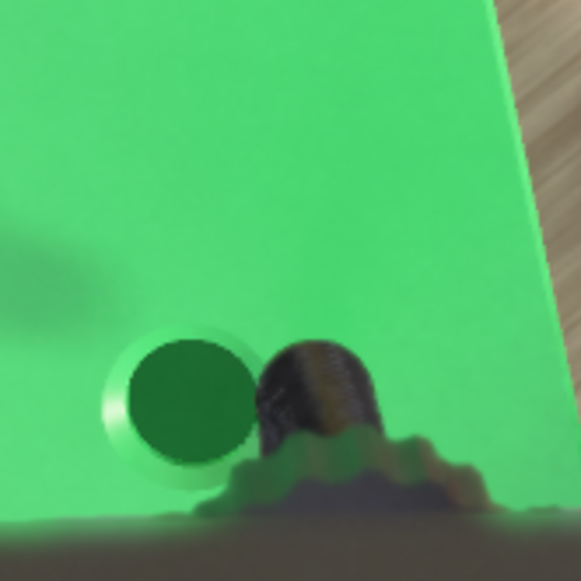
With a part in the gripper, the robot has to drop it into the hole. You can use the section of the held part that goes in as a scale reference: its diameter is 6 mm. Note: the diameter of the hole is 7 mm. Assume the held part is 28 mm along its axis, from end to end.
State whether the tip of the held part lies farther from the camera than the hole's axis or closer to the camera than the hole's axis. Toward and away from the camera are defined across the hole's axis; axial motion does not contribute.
Closer

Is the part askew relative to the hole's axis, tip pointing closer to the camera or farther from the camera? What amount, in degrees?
Closer, 2°

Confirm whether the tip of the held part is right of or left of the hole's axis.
Right

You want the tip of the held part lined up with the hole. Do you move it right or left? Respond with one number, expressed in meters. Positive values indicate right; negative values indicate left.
-0.0058

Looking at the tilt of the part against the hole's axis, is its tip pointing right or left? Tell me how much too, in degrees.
Left, 7°

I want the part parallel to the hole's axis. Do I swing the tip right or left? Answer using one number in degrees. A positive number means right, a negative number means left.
7
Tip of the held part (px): (313, 393)
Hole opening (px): (190, 407)
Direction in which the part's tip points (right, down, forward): [-0.17, -0.24, 0.96]
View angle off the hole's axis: 18°
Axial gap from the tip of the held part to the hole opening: 0.0066 m
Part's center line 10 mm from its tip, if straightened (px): (301, 456)
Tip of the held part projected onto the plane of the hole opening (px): (320, 357)
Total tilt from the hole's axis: 8°
